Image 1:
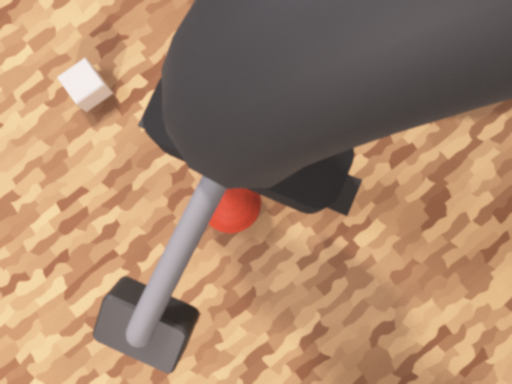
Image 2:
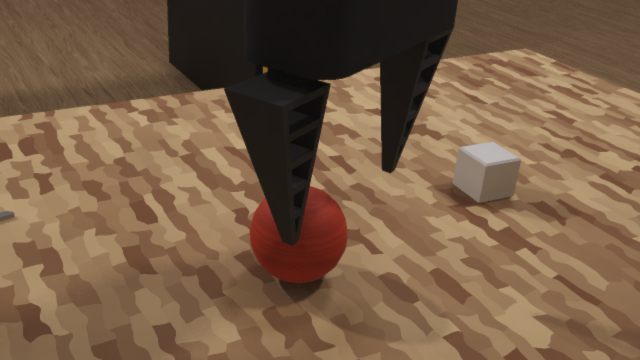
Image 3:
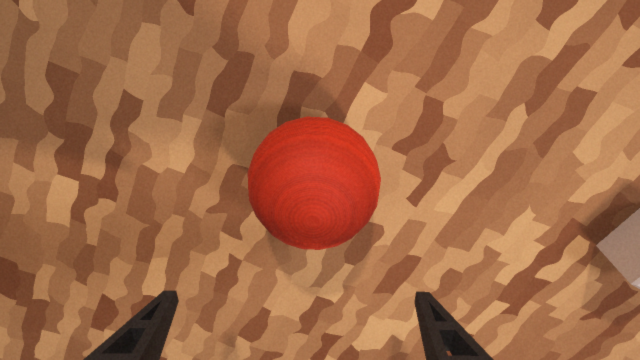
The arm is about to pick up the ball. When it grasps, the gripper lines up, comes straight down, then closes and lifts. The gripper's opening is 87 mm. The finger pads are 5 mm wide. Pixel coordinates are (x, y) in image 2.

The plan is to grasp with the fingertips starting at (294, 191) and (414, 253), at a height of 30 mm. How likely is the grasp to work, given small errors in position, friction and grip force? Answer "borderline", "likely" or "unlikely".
unlikely
